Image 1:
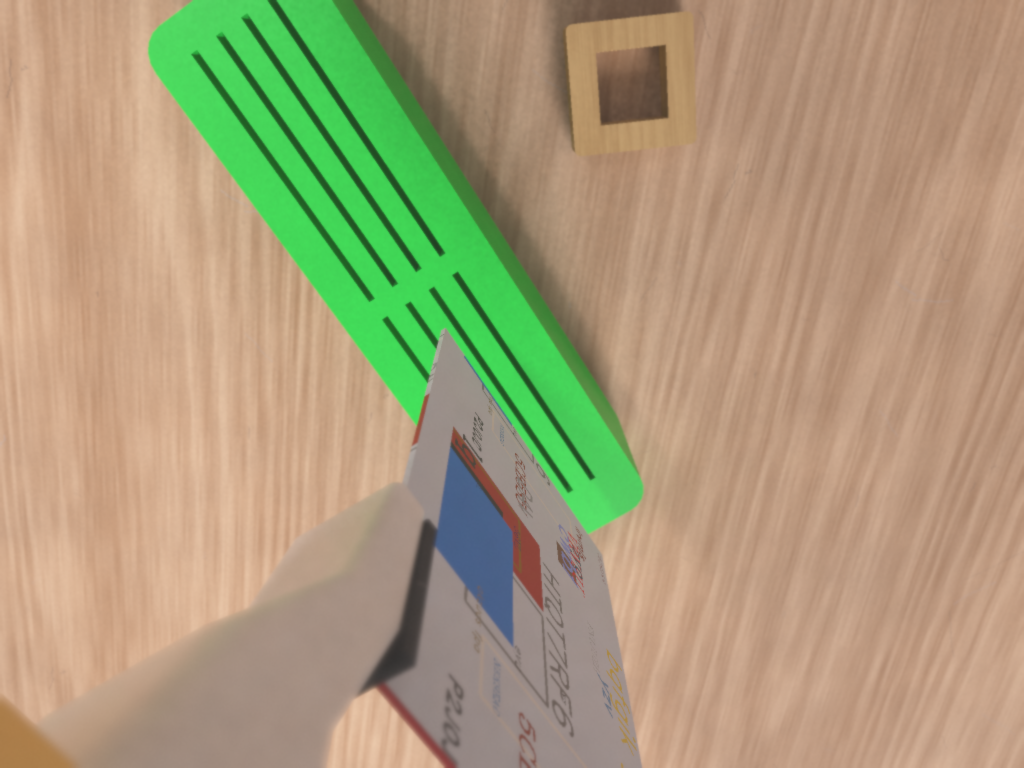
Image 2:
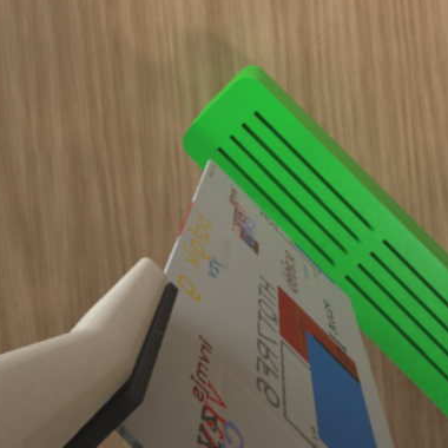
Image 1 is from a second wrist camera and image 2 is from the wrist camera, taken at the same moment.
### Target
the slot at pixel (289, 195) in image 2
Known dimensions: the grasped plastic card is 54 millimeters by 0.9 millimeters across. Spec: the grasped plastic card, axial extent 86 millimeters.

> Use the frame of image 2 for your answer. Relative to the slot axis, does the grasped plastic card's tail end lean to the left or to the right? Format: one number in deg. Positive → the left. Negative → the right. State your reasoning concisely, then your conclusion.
Leading end at x=278, y=228
50 mm back along its center line: x=286, y=356
If it were straight, that would be at x=280, y=359
The difference has a component of 6.5 px to the right
At about 5.81 px/mm, that's 6.5 / 5.81 = 1.1 mm
Its tail end leans asin(1.1 / 50) = 1° that way, so its leading end points to the left
Final answer: -1
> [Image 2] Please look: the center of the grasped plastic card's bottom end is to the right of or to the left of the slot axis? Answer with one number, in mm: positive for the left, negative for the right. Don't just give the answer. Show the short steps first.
Leading end at x=278, y=228, slot at x=289, y=195
Gap along the axis ≈ 24.6 mm
Pushed straight in, it lands at x=278, y=194
Its miss has a component of 11.1 px to the left
Scale that way ≈ 3.06 px/mm
Offset = 11.1 / 3.06 = 3.6 mm
Final answer: +3.6
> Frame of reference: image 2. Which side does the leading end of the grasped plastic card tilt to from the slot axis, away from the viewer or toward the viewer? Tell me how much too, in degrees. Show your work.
Leading end at x=278, y=228
50 mm back along its center line: x=286, y=356
If it were straight, that would be at x=280, y=359
The difference has a component of 3.0 px toward the viewer
At about 5.71 px/mm, that's 3.0 / 5.71 = 0.5 mm
Its tail end leans asin(0.5 / 50) = 1° that way, so its leading end points away from the viewer
Final answer: 1 deg away
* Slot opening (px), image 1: x=504, y=395
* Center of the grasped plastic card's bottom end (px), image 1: x=526, y=448
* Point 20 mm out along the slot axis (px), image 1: x=506, y=434
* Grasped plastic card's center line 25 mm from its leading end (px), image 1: x=529, y=517
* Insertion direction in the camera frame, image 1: [-0.03, -0.36, 0.93]
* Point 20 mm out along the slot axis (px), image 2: x=291, y=221
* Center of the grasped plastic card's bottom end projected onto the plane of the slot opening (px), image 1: x=521, y=398
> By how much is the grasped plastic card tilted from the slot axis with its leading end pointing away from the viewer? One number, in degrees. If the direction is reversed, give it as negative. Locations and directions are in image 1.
0
